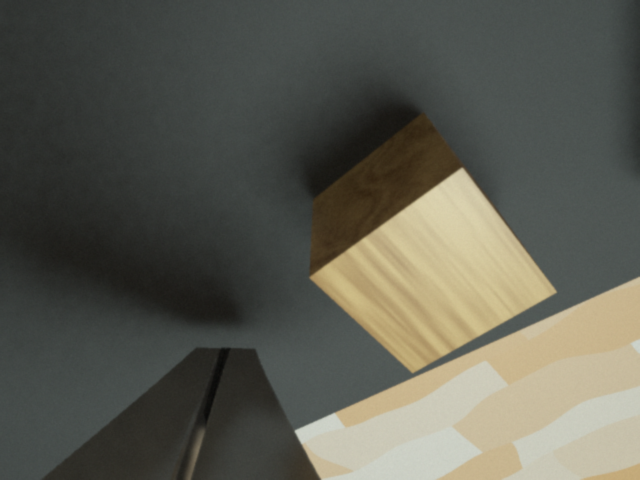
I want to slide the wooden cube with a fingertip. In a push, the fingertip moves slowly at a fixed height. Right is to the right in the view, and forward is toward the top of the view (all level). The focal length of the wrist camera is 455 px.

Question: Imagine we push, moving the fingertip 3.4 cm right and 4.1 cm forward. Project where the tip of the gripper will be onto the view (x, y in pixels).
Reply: [351, 229]

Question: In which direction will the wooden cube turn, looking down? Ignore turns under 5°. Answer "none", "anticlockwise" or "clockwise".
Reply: clockwise

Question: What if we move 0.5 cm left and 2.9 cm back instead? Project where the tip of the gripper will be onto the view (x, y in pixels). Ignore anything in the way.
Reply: [222, 422]
